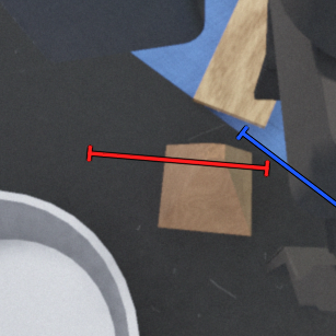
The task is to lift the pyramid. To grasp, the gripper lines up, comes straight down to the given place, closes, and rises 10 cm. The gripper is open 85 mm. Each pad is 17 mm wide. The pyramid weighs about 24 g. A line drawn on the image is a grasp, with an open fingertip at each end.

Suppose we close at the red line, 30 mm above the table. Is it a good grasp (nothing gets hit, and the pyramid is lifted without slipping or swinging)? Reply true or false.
true
